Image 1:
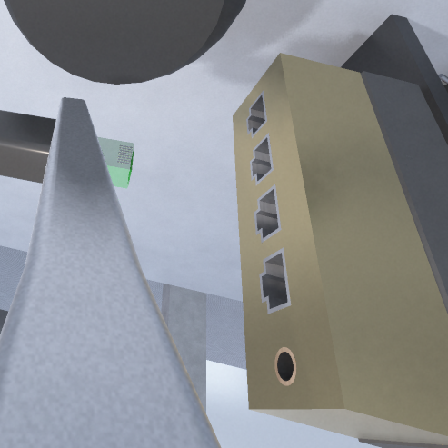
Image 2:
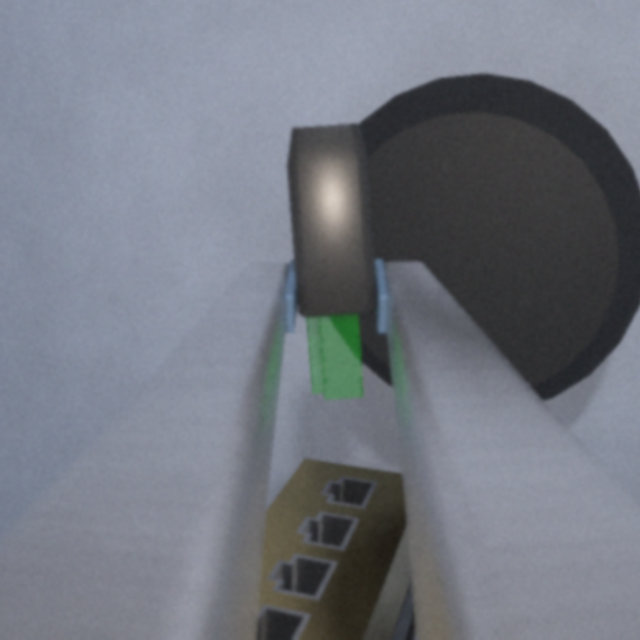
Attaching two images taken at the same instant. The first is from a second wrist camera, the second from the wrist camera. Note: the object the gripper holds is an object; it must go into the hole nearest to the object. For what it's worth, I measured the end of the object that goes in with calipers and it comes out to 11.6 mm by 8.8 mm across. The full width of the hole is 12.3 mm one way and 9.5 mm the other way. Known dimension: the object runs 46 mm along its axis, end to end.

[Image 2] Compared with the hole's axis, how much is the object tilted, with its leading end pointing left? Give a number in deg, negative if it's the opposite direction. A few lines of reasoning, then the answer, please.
Leading end at (343, 388)
30 mm back along its center line: (331, 219)
If it were straight, that would be at (352, 219)
The difference has a component of 20.9 px left
At about 5.95 px/mm, that's 20.9 / 5.95 = 3.5 mm
Its back end leans asin(3.5 / 30) = 7° that way, so its leading end points right
=> -7
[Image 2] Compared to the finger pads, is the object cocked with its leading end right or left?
Right
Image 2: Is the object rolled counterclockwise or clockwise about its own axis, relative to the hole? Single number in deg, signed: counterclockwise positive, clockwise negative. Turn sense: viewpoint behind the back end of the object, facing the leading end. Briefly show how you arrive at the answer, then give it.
Across its leading end, its midline runs from (318, 389) to (368, 386)
Matched to the hole, that would run from (319, 387) to (368, 388)
So it's rolled about 15° counterclockwise
=> 15
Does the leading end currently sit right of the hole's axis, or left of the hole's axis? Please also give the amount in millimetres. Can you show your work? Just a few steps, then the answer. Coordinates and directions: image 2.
Leading end at (343, 388), hole at (305, 576)
Gap along the axis ≈ 41.0 mm
Pushed straight in, it lands at (333, 580)
Its miss has a component of 27.4 px right
Scale that way ≈ 5.09 px/mm
Offset = 27.4 / 5.09 = 5.4 mm
=> Right, 5.4 mm
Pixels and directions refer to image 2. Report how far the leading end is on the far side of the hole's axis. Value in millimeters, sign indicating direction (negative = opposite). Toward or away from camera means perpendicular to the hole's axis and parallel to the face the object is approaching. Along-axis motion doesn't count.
-1.1
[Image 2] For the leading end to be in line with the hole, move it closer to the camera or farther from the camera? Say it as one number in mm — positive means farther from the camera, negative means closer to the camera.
1.1
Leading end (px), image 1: (131, 165)
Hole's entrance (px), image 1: (268, 213)
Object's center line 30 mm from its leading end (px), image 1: (24, 146)
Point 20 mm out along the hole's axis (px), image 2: (309, 488)
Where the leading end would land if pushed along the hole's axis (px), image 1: (280, 203)
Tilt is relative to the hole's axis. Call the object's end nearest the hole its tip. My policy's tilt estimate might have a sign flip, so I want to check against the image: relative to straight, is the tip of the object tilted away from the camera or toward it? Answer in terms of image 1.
The tip is tilted toward the camera.
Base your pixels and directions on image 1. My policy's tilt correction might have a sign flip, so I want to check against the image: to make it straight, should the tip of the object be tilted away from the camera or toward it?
The tip should be tilted away from the camera.
